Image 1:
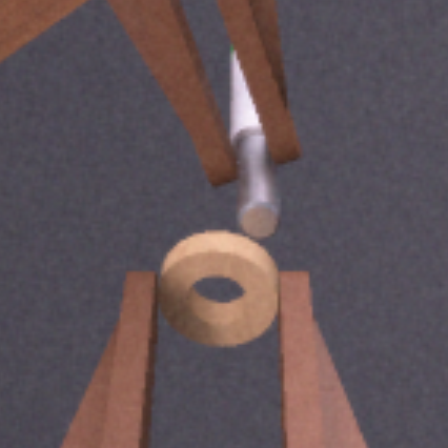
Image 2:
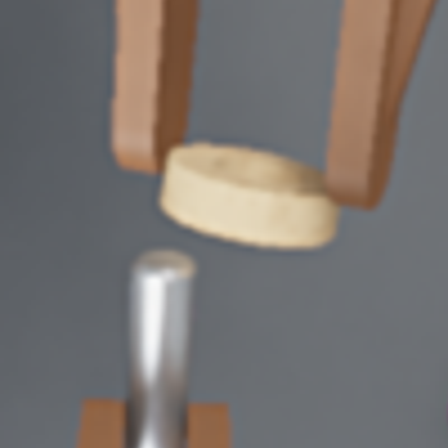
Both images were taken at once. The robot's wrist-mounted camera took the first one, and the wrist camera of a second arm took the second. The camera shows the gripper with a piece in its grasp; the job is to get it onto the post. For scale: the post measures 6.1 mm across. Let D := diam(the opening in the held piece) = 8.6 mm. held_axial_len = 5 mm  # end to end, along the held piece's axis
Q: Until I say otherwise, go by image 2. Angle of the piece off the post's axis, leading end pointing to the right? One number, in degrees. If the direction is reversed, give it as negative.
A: -7
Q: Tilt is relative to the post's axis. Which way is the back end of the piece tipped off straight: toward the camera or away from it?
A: The back end is tipped away from the camera.
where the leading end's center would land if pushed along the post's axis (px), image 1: [220, 270]
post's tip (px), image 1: [259, 222]
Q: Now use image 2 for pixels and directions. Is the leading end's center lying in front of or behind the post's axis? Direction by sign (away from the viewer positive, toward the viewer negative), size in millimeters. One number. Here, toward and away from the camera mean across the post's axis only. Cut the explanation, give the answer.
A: 5.5
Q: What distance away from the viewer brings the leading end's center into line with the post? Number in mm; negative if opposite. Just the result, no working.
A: -5.5
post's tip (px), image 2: [164, 260]
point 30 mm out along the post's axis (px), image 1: [262, 336]
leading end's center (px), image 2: [247, 219]
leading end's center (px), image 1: [220, 279]
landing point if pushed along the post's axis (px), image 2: [246, 244]
